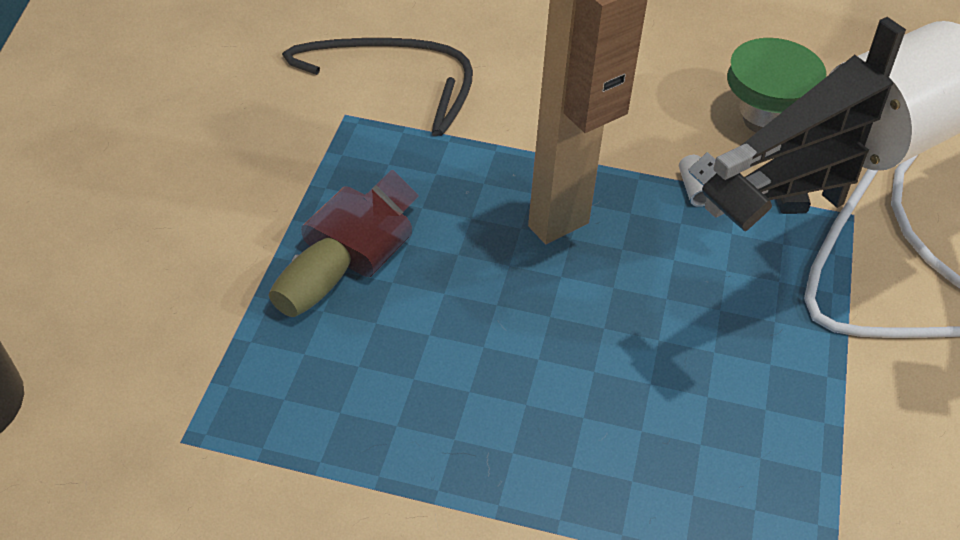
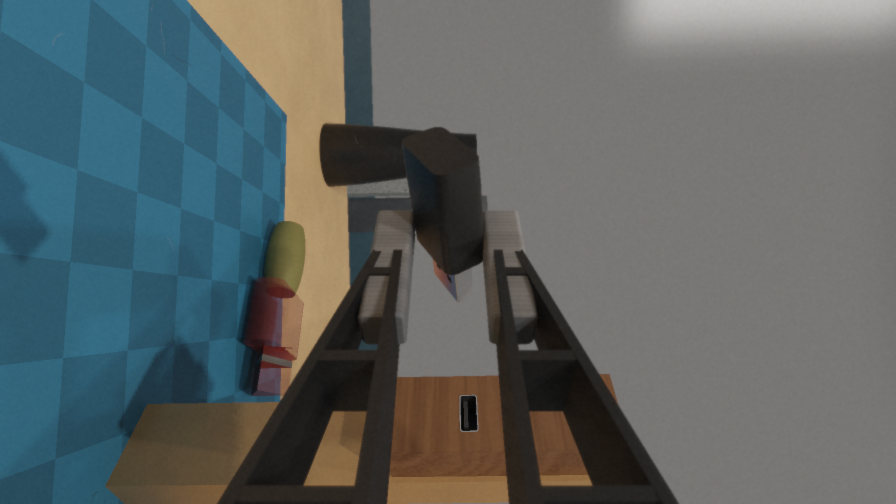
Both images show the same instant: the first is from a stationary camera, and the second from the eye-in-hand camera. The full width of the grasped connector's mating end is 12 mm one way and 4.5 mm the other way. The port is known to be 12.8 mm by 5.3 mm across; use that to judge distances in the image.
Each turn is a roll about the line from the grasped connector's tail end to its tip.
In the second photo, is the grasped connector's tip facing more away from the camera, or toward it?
away
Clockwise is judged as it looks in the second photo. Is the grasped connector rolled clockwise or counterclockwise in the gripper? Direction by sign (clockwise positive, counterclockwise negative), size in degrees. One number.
-30
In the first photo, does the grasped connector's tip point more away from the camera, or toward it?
away
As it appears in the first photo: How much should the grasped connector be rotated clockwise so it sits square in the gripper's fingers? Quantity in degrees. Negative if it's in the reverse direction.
30
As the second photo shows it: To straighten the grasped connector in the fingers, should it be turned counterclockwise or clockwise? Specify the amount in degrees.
30 deg clockwise
